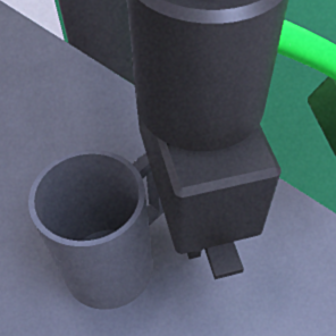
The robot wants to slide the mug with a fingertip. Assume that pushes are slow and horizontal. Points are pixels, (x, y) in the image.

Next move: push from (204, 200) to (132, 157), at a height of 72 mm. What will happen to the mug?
It slides, and turns counterclockwise by about 35° (seen from above).
